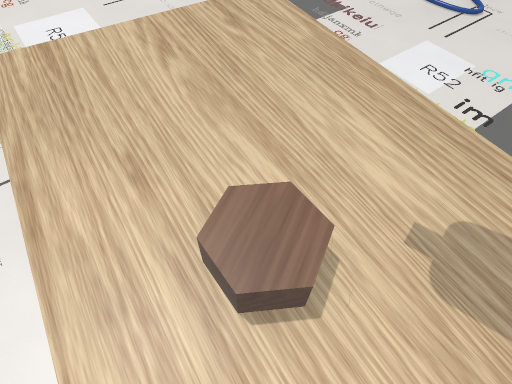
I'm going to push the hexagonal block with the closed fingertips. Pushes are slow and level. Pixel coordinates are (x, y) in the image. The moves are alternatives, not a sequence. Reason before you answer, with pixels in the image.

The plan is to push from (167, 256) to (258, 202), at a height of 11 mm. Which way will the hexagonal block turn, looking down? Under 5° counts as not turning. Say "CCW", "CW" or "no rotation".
Center of mass: (265, 244)
Looking along the push, its line passes 24 mm left of the center of mass.
Pushing on the left turns it clockwise.
Answer: CW

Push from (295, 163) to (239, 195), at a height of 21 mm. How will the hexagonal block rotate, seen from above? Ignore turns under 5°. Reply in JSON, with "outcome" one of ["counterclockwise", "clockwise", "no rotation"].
Center of mass: (265, 244)
Looking along the push, its line passes 28 mm right of the center of mass.
Pushing on the right turns it counterclockwise.
Answer: {"outcome": "counterclockwise"}

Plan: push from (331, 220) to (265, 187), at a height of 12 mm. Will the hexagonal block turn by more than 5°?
Center of mass: (265, 244)
Looking along the push, its line passes 32 mm right of the center of mass.
Pushing on the right turns it counterclockwise.
Answer: Yes

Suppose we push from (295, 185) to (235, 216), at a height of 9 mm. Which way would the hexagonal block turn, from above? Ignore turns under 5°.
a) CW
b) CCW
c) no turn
Center of mass: (265, 244)
Looking along the push, its line passes 24 mm right of the center of mass.
Pushing on the right turns it counterclockwise.
Answer: b

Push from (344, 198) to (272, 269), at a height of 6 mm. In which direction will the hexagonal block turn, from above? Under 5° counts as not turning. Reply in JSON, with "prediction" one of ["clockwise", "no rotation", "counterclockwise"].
Center of mass: (265, 244)
Looking along the push, its line passes 10 mm left of the center of mass.
Pushing on the left turns it clockwise.
Answer: {"prediction": "clockwise"}

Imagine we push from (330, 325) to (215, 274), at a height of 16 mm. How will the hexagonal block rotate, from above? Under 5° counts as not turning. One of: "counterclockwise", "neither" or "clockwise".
Center of mass: (265, 244)
Looking along the push, its line passes 25 mm left of the center of mass.
Pushing on the left turns it clockwise.
Answer: clockwise

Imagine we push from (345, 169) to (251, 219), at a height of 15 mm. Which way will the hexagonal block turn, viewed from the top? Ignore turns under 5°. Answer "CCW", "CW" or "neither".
Center of mass: (265, 244)
Looking along the push, its line passes 16 mm right of the center of mass.
Pushing on the right turns it counterclockwise.
Answer: CCW

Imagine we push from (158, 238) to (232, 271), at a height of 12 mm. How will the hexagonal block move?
Center of mass: (265, 244)
Looking along the push, its line passes 19 mm right of the center of mass.
Pushing on the right turns it counterclockwise.
Answer: It slides, and turns counterclockwise by about 25° (seen from above).
